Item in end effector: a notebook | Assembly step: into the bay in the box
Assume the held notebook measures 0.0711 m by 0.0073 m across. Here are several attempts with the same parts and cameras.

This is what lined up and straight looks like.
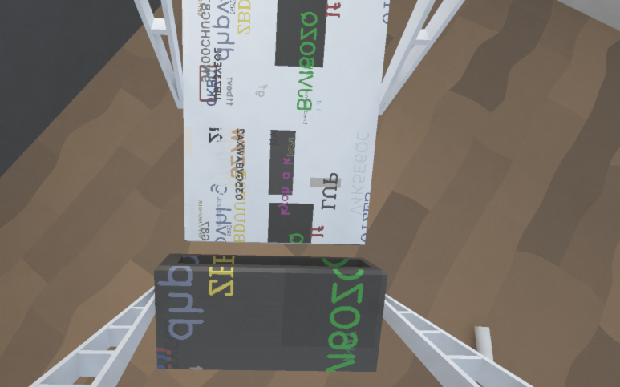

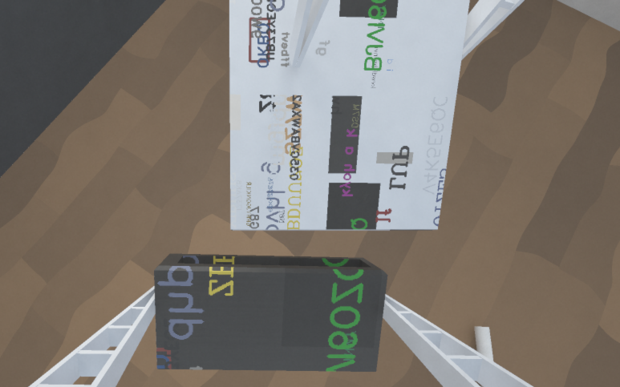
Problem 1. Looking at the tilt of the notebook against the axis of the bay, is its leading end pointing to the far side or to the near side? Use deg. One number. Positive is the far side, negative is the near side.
2

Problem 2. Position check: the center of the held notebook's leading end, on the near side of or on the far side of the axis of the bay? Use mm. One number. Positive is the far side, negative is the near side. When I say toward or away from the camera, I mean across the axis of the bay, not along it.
-12.0

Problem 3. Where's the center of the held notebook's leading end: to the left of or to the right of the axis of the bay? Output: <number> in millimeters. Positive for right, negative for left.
21.0
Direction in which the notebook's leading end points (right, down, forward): [-0.01, 0.98, 0.22]

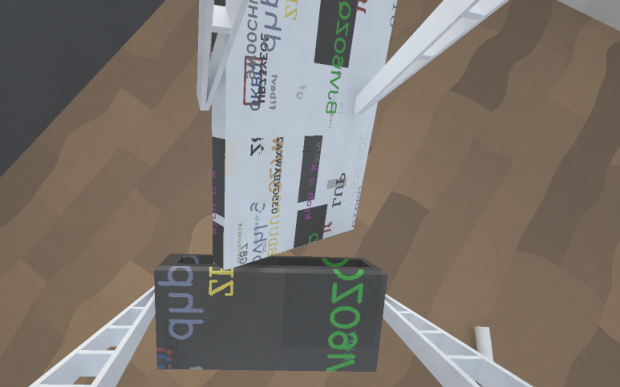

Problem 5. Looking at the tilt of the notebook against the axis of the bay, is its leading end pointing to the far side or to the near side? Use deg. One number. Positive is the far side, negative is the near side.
13

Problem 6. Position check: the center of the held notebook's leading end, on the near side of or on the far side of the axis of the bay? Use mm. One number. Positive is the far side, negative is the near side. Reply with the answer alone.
1.6

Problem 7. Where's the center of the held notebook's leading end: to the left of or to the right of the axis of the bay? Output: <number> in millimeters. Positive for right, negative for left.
7.3
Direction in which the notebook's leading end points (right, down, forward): [-0.04, 0.91, 0.41]

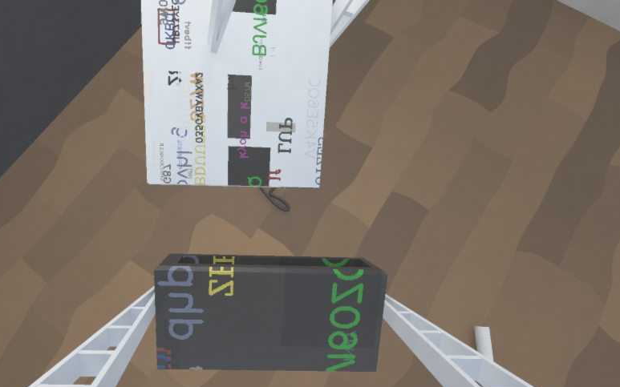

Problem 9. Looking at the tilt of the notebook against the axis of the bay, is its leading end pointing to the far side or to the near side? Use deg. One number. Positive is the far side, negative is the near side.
0

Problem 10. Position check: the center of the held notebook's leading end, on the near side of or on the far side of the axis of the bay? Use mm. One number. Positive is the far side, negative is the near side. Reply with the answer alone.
9.9

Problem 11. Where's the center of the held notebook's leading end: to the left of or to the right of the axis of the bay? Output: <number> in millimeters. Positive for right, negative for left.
-17.1
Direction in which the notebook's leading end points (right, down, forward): [-0.03, 0.98, 0.19]

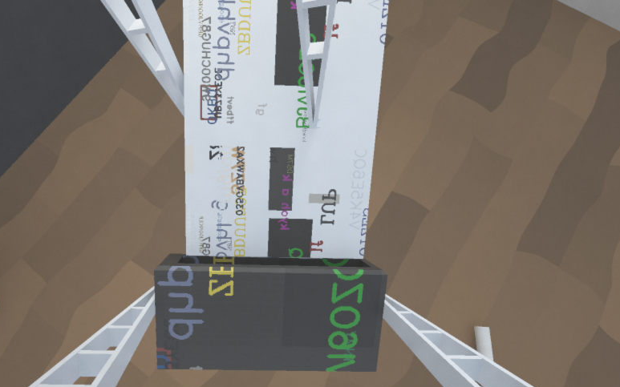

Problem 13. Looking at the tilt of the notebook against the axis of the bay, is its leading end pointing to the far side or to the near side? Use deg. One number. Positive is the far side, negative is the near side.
0

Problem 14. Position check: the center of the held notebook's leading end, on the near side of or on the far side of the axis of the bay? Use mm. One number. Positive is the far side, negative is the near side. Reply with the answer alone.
0.9

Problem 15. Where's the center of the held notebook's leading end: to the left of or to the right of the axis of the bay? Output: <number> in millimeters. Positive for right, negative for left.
0.2
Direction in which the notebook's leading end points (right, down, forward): [-0.03, 0.98, 0.19]

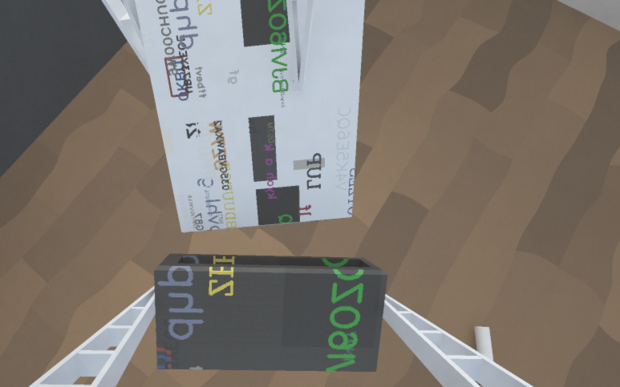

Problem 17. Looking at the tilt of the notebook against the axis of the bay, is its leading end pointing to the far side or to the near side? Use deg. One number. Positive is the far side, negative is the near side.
15

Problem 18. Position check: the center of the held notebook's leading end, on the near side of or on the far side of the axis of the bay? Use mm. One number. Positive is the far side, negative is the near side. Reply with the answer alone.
8.0

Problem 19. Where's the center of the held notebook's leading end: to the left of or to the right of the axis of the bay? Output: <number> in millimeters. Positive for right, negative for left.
-4.0
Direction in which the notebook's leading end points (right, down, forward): [0.09, 0.90, 0.44]
